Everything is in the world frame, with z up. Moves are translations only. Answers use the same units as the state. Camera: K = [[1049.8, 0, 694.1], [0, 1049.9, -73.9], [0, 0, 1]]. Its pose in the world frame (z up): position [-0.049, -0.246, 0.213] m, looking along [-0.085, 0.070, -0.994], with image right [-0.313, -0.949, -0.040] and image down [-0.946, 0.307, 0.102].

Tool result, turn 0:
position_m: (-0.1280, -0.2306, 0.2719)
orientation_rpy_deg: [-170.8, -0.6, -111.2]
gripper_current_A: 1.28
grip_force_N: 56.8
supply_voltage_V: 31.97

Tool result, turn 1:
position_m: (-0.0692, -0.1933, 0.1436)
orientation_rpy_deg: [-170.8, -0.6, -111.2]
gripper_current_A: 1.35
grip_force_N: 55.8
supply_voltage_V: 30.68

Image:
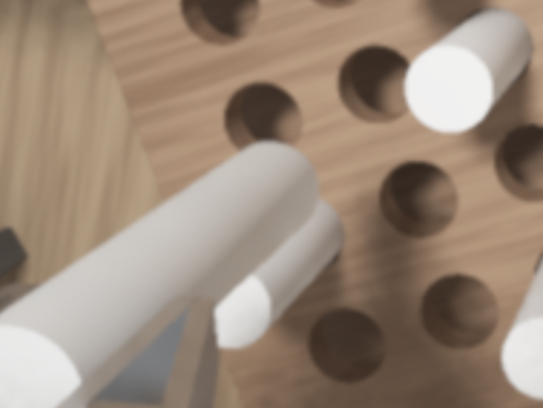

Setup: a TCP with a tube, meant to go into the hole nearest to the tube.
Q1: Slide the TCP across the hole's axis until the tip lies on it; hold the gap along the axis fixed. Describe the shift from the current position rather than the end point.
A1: (0.0018, 0.0010, 0.0000)
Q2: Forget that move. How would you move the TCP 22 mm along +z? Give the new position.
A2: (-0.0692, -0.1933, 0.1656)
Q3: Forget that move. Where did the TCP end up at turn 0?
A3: (-0.1280, -0.2306, 0.2719)
